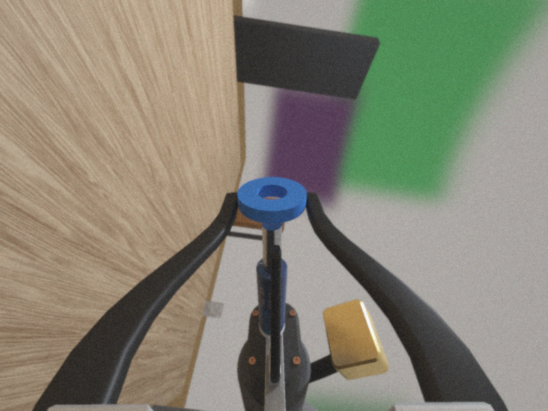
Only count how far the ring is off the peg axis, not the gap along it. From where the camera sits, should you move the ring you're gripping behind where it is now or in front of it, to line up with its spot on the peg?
In front
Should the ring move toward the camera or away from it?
toward
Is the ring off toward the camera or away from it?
away
